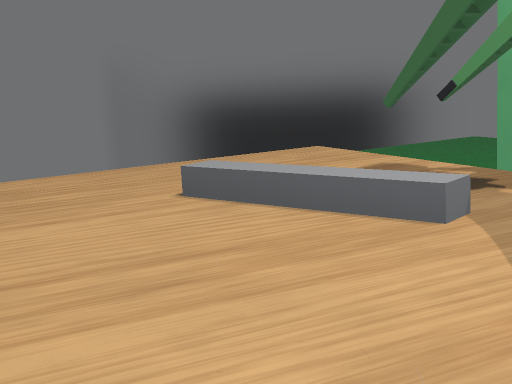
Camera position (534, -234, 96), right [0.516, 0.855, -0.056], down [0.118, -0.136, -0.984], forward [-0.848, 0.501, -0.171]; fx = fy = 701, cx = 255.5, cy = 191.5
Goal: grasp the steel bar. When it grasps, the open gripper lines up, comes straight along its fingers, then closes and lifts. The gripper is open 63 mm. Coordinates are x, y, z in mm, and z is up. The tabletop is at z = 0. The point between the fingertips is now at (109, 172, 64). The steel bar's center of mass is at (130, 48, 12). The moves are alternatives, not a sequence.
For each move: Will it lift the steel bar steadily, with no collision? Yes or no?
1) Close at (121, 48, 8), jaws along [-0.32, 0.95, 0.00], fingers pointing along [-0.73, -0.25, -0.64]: Yes
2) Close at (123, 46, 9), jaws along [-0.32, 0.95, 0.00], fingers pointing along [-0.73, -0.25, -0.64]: Yes
